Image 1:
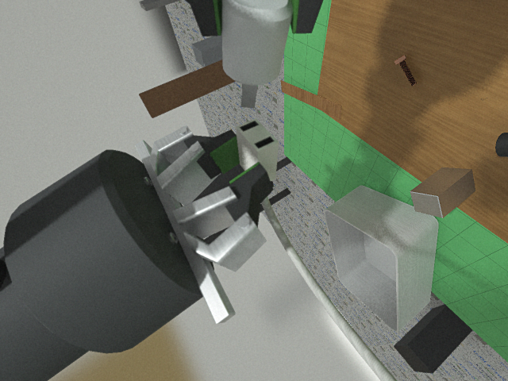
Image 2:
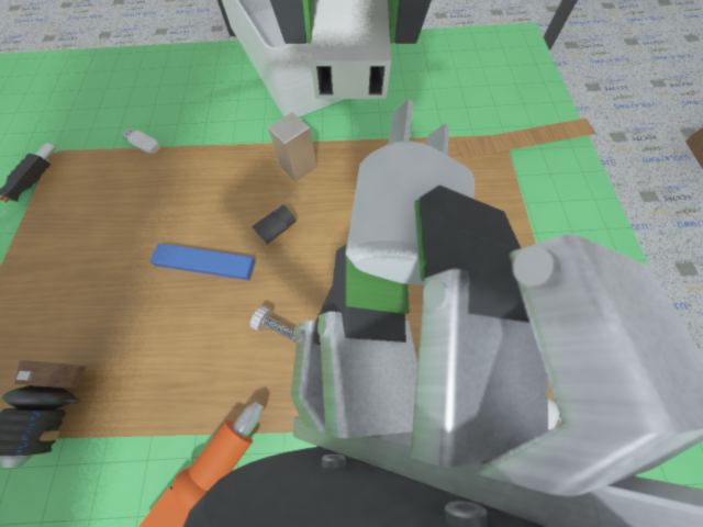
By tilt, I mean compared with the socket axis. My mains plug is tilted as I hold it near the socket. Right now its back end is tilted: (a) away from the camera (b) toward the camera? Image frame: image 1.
b
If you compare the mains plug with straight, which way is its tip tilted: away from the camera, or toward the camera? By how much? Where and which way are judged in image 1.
Away from the camera, 5 degrees
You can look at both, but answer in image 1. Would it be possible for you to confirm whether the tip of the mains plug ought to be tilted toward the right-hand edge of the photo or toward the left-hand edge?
It ought to be tilted toward the right-hand edge.
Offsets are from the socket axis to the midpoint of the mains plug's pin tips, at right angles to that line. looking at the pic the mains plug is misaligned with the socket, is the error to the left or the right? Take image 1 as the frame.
to the left
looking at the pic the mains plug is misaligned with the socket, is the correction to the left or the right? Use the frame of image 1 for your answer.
to the right
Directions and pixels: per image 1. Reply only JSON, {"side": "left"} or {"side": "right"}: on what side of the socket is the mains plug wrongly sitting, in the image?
{"side": "left"}
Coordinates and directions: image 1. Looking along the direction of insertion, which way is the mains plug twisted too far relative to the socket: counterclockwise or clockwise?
clockwise
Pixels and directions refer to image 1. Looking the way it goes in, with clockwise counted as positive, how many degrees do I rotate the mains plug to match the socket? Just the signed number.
-32
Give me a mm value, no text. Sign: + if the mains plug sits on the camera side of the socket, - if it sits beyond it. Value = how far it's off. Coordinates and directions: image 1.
-19.4
